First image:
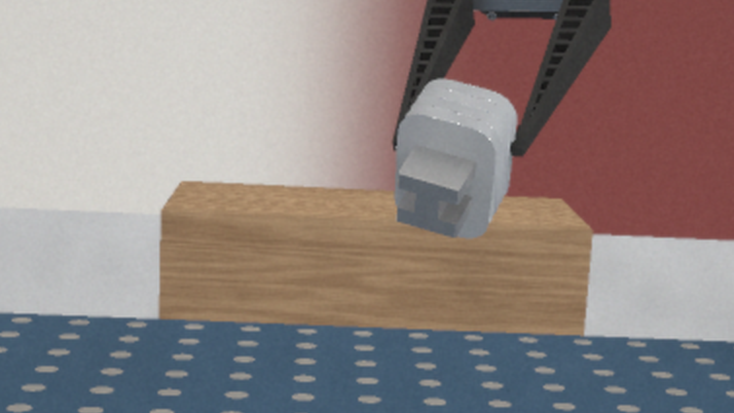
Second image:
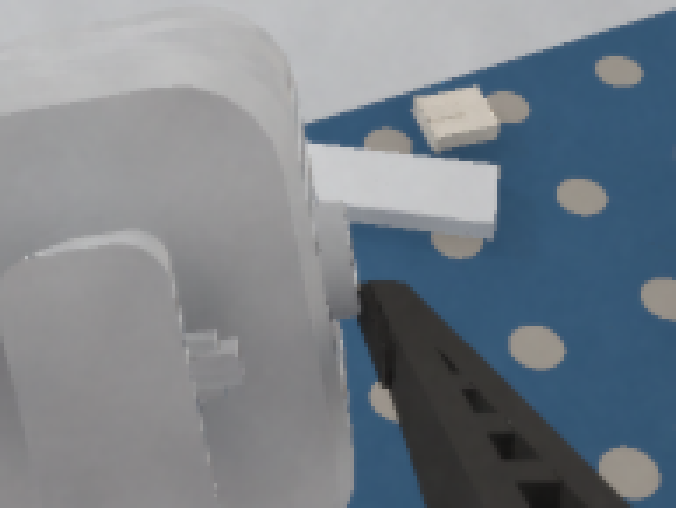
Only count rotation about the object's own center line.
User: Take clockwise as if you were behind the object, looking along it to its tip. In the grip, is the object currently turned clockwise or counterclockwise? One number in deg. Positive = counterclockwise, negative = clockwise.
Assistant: 11.5

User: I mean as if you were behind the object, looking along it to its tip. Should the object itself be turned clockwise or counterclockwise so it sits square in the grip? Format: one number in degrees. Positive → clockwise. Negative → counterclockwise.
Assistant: 11.5

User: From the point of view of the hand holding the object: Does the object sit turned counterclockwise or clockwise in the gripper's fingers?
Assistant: Counterclockwise

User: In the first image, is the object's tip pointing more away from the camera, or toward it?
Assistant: Toward

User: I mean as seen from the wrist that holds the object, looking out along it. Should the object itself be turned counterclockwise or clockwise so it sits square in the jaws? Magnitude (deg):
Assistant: 11.5 deg clockwise
